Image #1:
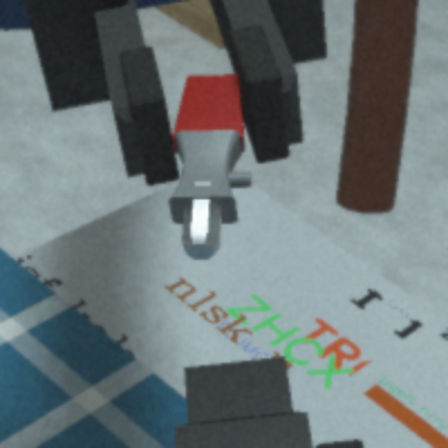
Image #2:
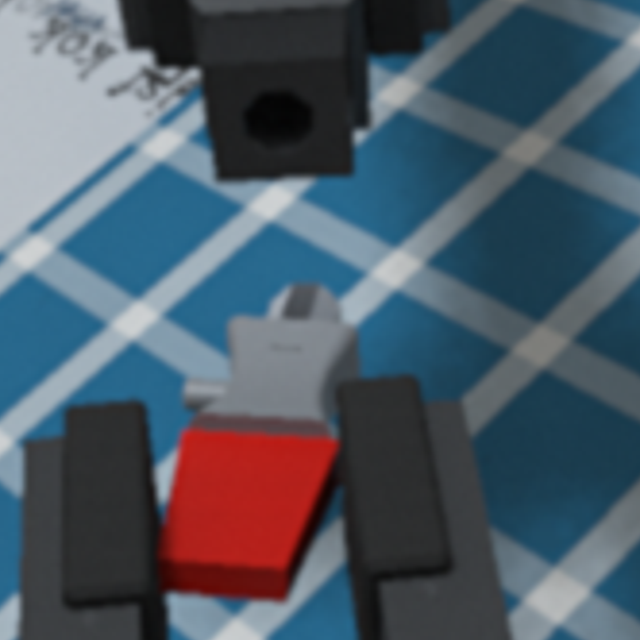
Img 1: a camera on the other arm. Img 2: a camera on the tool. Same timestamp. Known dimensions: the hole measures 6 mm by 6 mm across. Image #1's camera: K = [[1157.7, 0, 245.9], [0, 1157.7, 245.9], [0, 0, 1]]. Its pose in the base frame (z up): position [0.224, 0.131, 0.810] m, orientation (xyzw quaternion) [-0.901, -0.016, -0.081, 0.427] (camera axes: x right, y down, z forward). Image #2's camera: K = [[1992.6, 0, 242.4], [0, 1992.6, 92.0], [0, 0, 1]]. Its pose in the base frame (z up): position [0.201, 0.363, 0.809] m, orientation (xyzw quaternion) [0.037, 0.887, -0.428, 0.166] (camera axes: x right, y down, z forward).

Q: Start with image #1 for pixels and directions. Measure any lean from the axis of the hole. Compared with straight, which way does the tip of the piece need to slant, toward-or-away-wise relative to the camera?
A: Toward the camera
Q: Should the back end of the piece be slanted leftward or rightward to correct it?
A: It should be slanted leftward.
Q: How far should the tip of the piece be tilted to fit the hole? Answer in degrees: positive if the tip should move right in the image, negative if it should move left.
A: +8°
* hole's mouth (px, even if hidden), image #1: (238, 392)
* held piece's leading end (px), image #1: (200, 252)
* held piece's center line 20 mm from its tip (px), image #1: (208, 143)
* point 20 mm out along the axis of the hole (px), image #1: (225, 274)
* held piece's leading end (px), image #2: (310, 305)
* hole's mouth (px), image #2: (278, 121)
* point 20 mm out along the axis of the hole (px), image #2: (270, 260)
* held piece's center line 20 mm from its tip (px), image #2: (261, 458)
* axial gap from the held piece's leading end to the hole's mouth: 25.2 mm
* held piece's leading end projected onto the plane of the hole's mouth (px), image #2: (315, 125)
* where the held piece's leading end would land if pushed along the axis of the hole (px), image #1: (213, 397)
